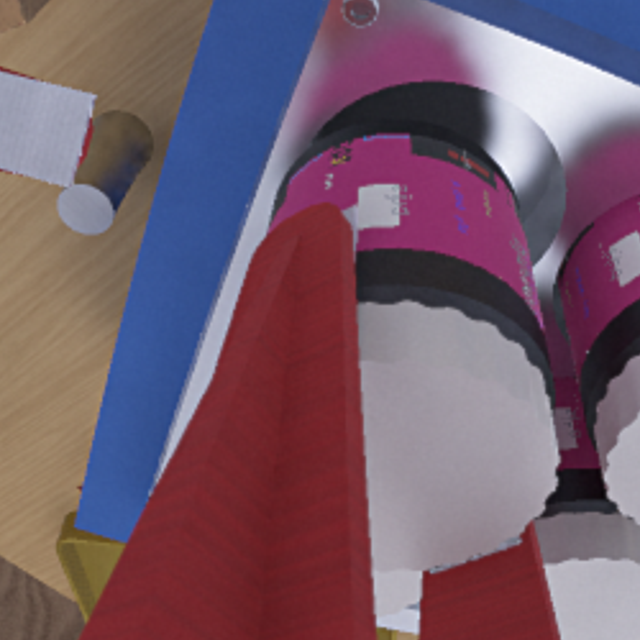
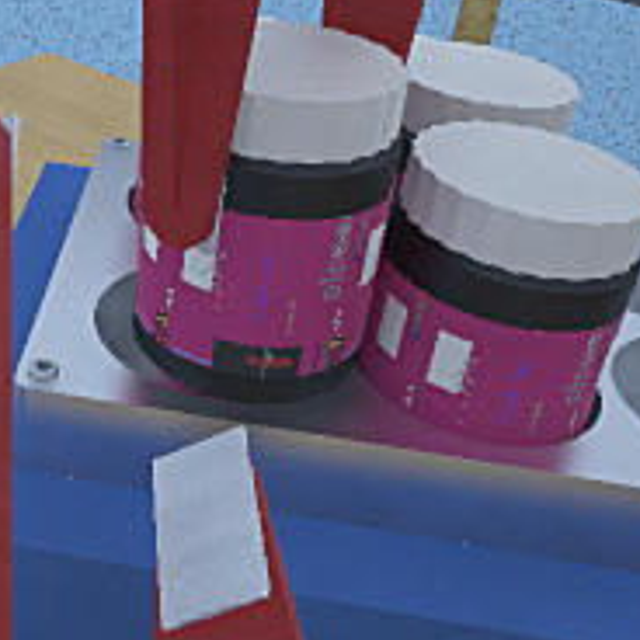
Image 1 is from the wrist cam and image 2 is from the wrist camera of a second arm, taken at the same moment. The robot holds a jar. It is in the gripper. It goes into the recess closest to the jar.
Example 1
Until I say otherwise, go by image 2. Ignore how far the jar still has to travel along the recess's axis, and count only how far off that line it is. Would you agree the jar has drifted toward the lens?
Yes

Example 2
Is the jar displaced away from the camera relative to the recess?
No

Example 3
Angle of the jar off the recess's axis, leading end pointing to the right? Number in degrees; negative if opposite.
1

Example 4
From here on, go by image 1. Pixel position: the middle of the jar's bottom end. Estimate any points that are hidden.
(395, 225)

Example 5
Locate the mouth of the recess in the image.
(430, 203)

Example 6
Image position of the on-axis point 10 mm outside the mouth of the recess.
(431, 232)

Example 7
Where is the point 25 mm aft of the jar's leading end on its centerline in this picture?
(395, 301)

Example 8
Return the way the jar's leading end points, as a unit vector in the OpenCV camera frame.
[-0.01, -0.56, 0.83]

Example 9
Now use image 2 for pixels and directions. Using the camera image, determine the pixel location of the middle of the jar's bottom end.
(243, 338)

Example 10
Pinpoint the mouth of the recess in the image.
(213, 324)

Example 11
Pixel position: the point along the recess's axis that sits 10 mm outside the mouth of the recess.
(218, 287)

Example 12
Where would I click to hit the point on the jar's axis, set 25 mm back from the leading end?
(257, 241)

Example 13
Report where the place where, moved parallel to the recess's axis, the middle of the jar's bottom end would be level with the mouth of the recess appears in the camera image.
(242, 341)

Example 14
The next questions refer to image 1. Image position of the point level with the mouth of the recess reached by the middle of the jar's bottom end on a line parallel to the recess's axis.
(396, 223)

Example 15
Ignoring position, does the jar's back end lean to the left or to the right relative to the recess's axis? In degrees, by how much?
0 deg
